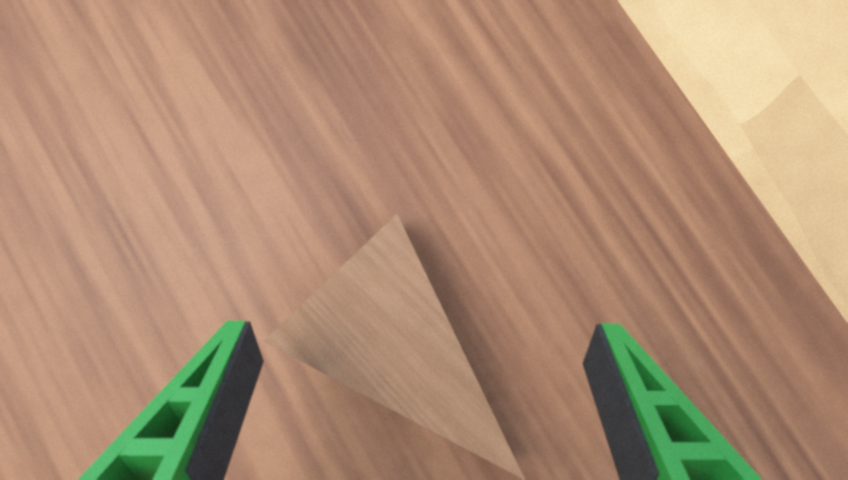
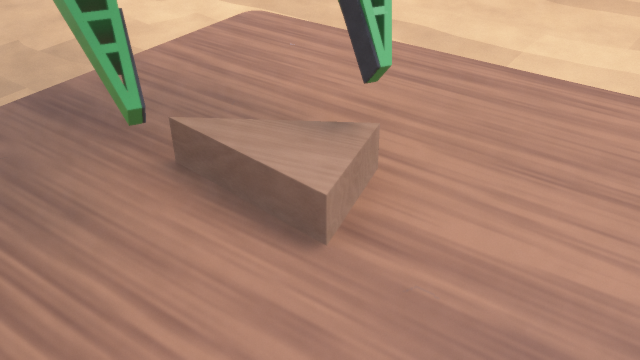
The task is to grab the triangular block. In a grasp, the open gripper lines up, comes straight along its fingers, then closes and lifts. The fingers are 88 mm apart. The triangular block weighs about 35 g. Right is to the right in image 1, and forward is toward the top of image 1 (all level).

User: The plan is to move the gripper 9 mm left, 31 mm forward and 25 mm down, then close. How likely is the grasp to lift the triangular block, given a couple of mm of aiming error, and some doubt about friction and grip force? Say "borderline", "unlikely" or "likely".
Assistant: unlikely
